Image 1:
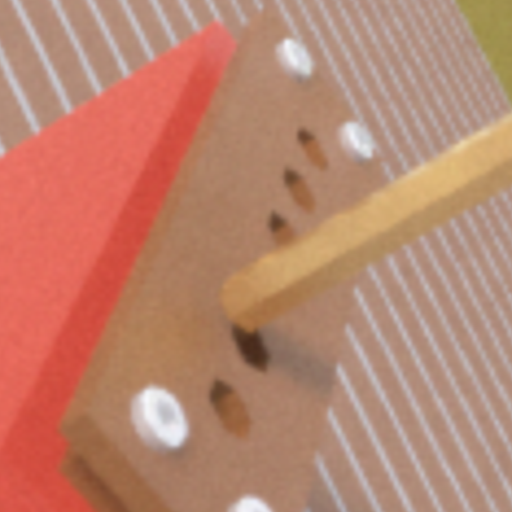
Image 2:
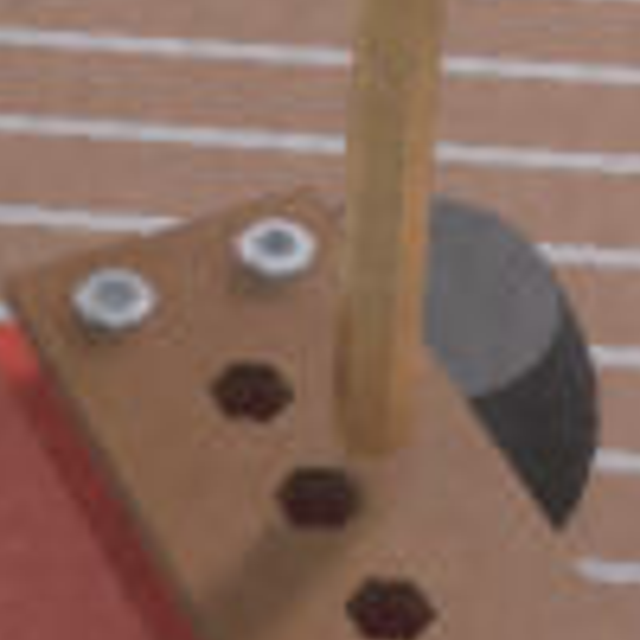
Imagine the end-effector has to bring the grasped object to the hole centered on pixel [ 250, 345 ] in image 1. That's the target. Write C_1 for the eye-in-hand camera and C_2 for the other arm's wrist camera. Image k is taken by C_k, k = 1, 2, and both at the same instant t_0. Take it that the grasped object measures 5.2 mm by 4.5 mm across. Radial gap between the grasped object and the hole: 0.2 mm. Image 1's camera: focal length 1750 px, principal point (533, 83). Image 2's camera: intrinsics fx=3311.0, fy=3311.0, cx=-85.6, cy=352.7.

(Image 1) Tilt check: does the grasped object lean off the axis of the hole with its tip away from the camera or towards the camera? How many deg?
Away, 11°
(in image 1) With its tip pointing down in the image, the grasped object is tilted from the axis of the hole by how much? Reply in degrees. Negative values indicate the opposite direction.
0
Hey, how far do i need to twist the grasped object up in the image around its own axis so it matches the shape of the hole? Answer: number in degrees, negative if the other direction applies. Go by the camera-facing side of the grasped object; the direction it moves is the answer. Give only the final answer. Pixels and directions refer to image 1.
-9
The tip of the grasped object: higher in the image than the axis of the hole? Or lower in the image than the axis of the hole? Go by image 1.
Higher
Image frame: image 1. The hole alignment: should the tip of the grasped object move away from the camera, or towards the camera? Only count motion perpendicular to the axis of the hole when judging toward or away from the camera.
Away
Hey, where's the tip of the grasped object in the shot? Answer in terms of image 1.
(238, 306)
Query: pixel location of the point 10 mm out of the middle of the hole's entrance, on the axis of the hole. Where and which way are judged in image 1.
(345, 290)
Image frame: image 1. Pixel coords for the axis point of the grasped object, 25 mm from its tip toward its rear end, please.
(467, 174)
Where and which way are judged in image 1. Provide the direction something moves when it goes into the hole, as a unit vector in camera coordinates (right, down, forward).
[-0.84, 0.49, 0.23]
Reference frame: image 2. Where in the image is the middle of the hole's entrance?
(318, 497)
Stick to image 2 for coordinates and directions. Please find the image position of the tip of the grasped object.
(371, 438)
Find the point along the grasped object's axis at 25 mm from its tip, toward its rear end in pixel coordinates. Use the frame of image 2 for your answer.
(393, 97)
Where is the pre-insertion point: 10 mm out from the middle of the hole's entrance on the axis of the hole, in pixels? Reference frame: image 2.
(328, 389)
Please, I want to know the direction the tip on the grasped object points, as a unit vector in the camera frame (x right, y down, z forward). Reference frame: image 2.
[0.03, 0.80, 0.59]
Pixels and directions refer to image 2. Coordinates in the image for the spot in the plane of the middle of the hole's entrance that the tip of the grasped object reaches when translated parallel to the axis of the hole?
(368, 461)
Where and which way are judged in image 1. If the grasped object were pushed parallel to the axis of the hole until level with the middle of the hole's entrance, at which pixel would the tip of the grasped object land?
(217, 317)
